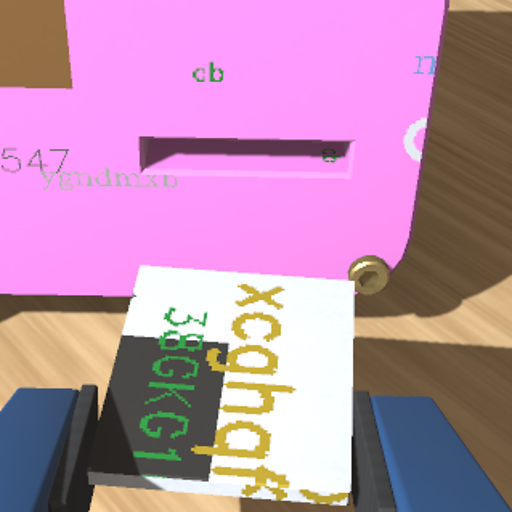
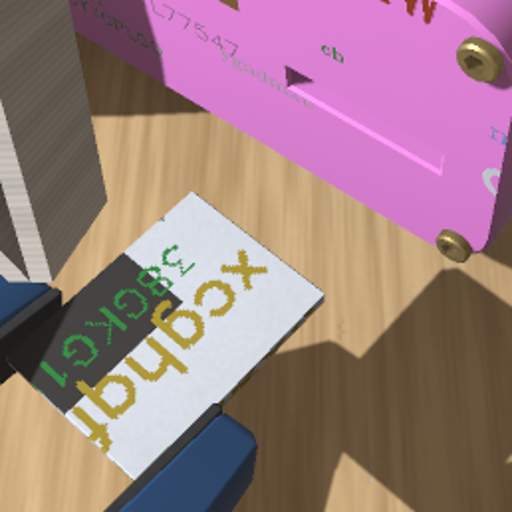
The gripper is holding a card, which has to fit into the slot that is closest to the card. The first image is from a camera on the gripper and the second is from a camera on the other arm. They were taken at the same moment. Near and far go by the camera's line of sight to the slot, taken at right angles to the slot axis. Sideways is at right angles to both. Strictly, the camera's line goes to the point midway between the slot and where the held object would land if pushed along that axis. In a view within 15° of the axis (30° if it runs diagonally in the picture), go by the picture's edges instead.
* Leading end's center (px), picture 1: [246, 279]
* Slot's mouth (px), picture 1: [246, 157]
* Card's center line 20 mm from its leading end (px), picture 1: [229, 399]
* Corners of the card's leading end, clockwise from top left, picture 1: [140, 264], [354, 279], [352, 295], [141, 279]
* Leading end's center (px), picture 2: [257, 243]
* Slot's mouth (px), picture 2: [362, 119]
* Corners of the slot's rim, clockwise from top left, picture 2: [288, 68], [440, 154], [438, 172], [289, 87]
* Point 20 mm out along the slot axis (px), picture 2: [274, 217]
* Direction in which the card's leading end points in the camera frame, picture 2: [0.64, -0.63, 0.43]
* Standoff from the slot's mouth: 24 mm
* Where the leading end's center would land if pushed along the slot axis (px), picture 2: [362, 127]
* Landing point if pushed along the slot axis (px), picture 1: [246, 170]
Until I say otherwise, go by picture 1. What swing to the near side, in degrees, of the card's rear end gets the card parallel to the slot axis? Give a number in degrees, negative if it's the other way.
0
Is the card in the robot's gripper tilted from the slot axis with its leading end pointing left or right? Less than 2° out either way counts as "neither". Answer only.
Right
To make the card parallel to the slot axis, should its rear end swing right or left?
Right
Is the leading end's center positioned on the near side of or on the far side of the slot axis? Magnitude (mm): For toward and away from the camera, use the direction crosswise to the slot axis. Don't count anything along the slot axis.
2 mm to the far side
